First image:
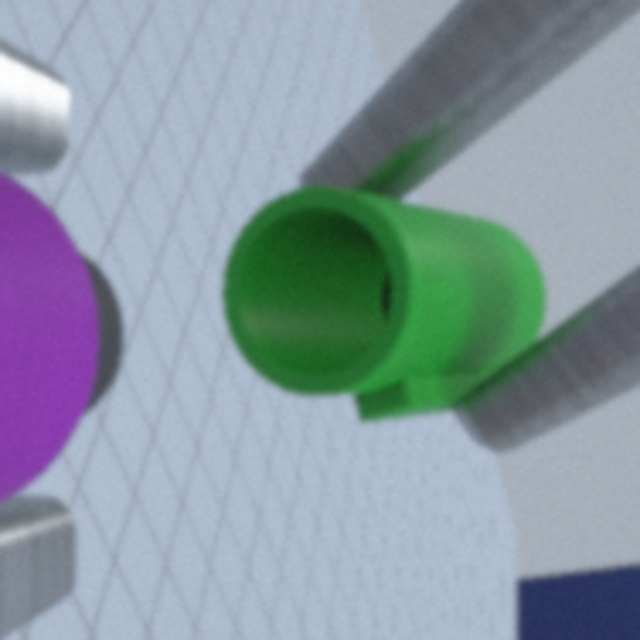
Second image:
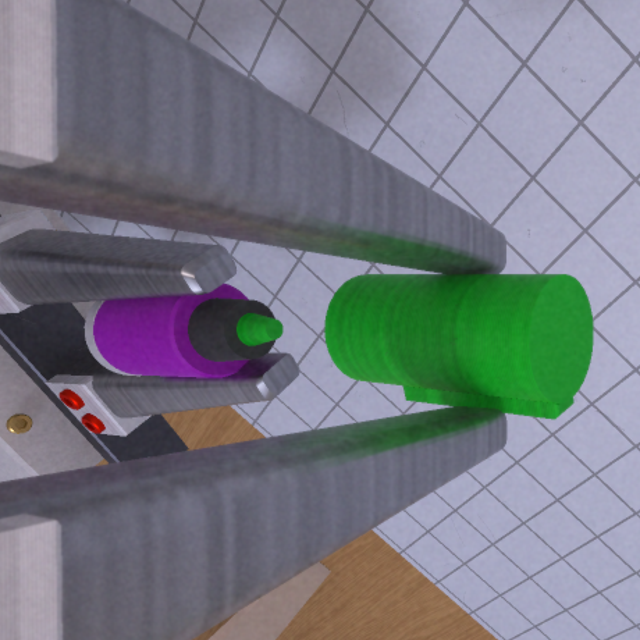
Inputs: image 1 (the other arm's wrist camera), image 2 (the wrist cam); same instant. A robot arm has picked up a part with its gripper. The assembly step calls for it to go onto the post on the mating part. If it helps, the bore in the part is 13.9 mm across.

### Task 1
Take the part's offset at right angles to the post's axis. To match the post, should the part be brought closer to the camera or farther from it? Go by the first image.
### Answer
Farther
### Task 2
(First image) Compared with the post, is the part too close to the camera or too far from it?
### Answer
Too close
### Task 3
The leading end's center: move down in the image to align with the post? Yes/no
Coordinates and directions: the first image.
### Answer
yes
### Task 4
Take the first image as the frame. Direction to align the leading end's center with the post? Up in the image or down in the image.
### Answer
down
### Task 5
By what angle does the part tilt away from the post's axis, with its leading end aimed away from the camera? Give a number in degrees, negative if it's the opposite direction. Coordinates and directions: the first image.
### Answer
4
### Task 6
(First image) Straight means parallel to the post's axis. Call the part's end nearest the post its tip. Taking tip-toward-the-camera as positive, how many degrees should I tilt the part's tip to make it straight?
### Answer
4 degrees
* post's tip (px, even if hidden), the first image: (92, 333)
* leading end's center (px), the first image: (313, 291)
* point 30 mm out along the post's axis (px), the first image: (266, 330)
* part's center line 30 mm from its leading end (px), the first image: (440, 298)
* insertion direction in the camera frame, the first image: [-0.41, 0.00, -0.91]
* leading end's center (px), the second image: (367, 328)
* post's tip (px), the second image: (274, 329)
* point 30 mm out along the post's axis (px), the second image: (396, 327)
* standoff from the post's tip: 28.9 mm
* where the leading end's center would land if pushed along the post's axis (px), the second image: (248, 329)
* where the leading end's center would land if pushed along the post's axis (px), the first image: (154, 284)
